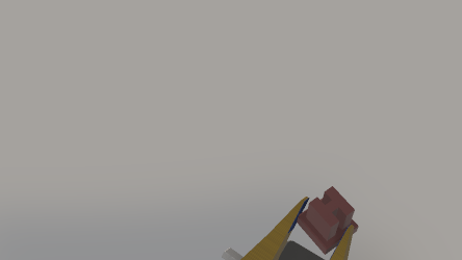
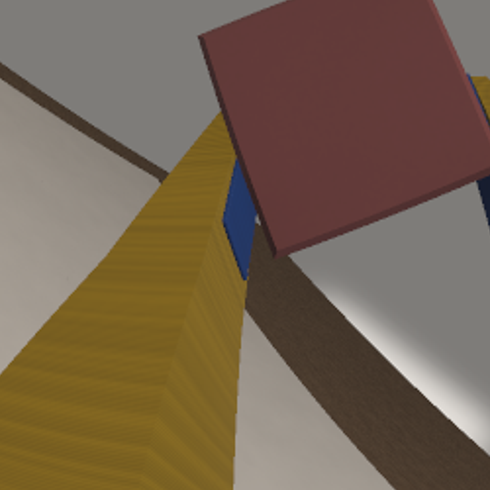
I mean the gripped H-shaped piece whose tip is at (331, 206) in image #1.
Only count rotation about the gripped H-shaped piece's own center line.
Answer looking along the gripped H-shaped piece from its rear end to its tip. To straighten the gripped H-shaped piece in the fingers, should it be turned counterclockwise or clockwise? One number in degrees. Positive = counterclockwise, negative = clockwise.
-18
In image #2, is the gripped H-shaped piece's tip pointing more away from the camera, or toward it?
away
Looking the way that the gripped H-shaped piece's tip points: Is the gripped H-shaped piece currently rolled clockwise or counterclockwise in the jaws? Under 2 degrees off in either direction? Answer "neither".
counterclockwise
